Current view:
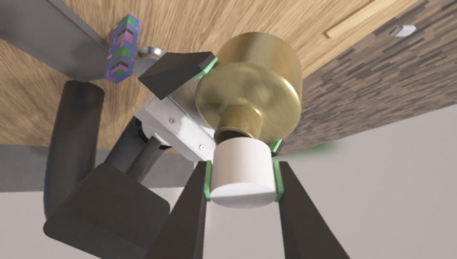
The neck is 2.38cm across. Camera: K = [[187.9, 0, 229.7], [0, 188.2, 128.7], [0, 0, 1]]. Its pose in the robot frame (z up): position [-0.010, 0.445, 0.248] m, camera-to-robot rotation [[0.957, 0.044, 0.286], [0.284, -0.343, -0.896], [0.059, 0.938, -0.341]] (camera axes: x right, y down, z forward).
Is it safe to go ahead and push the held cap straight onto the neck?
Not yet. Tilt the held cap's back end 15 degrees to the left and 2 degrees further from the camera, pivoting on its leading end. Shift the held cap 5.3 mm to the left. Then guide it straight on.

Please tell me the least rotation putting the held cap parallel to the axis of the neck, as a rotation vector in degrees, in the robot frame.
[4, -13, 5]

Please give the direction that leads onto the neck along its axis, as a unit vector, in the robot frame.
[0.40, -0.24, -0.88]

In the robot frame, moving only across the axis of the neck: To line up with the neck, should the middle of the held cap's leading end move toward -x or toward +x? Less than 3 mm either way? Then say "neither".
-x

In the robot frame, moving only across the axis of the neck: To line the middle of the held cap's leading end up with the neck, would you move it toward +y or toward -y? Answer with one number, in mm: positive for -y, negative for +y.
1.2
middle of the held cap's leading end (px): (241, 154)
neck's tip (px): (234, 142)
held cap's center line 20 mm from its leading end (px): (242, 193)
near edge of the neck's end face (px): (238, 129)
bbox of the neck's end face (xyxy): [213, 127, 255, 155]
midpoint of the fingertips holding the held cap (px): (242, 165)
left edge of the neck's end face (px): (213, 136)
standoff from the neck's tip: 5.6 mm
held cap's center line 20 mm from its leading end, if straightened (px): (231, 191)
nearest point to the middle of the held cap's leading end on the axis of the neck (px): (231, 151)
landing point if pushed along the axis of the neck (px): (244, 145)
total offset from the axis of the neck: 5.3 mm
